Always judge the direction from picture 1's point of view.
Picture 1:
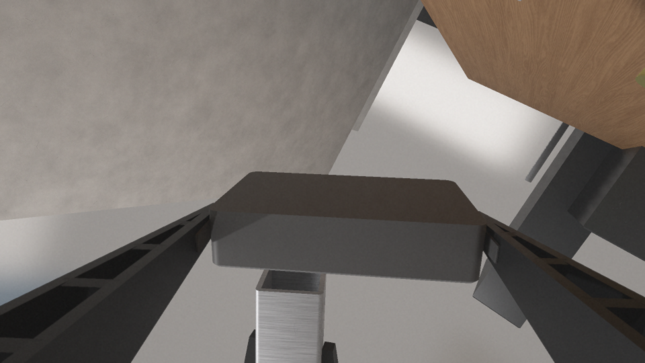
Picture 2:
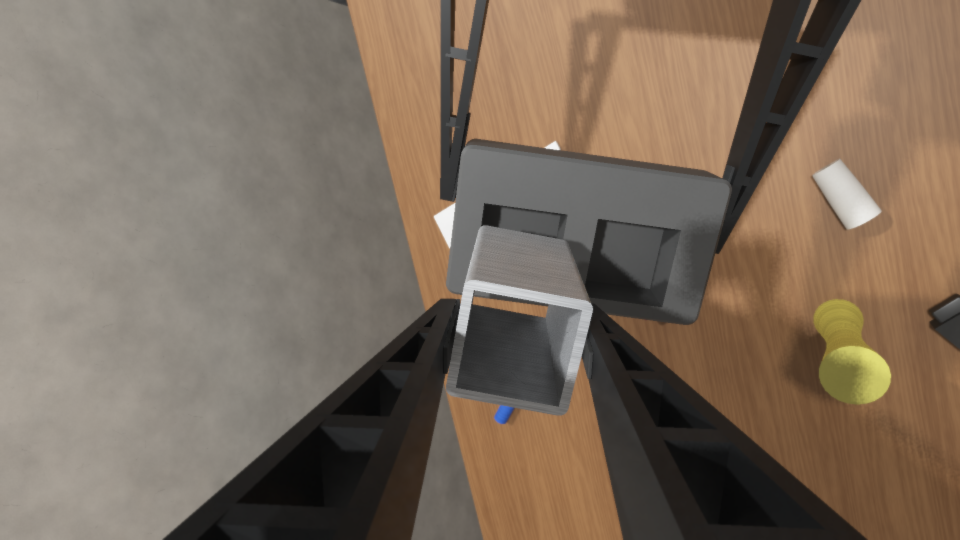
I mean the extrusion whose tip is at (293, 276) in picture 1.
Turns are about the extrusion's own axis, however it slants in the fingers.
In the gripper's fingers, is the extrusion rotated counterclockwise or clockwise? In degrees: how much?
counterclockwise, 9 degrees
